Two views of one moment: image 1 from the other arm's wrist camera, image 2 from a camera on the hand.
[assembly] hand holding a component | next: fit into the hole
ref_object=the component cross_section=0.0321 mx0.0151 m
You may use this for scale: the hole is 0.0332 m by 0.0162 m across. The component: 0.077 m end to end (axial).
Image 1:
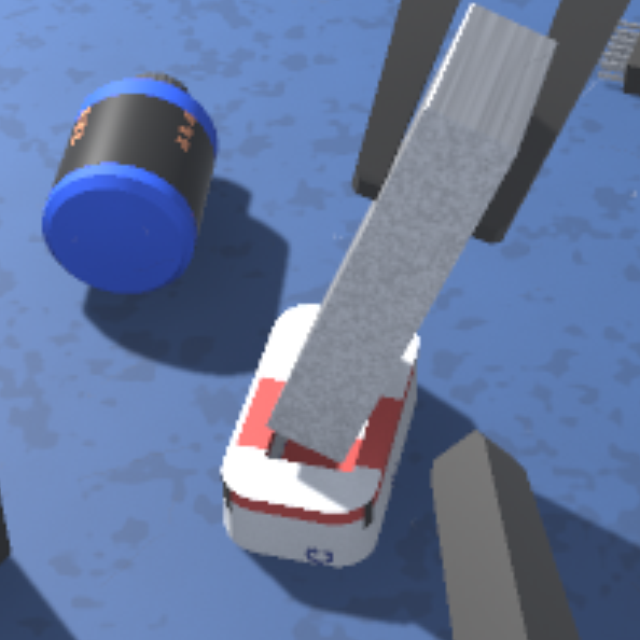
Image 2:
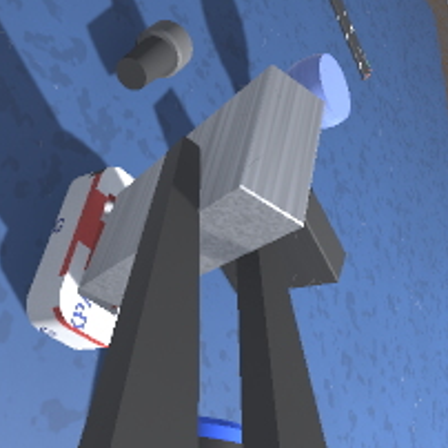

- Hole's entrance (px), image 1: [328, 400]
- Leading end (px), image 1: [328, 388]
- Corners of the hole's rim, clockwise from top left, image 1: [307, 333], [390, 346], [352, 472], [263, 457]
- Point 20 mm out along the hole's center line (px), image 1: [327, 320]
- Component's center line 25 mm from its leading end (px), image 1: [376, 296]
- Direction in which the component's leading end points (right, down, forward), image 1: [-0.28, 0.68, 0.68]
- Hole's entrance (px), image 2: [112, 253]
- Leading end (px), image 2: [121, 250]
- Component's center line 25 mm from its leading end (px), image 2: [161, 223]
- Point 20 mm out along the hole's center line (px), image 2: [163, 242]
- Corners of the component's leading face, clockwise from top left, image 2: [117, 194], [158, 217], [125, 311], [78, 288]
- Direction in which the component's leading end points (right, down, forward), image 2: [-0.54, 0.38, 0.75]
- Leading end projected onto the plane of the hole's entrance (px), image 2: [113, 252]
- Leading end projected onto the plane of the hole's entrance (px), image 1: [328, 401]
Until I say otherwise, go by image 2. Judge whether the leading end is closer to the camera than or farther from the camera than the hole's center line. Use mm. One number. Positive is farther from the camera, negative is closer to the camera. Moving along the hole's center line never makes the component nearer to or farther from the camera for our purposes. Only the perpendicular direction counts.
0
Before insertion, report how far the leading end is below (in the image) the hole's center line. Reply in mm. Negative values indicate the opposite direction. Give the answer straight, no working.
0
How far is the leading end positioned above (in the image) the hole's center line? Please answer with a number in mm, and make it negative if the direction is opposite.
0
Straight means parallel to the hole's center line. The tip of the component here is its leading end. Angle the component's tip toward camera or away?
toward
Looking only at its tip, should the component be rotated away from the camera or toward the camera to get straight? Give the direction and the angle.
Toward the camera, 17°
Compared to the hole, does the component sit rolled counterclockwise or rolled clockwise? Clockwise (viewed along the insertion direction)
Clockwise
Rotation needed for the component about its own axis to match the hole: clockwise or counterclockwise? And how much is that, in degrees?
3 degrees counterclockwise
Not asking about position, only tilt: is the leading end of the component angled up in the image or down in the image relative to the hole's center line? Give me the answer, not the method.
Down
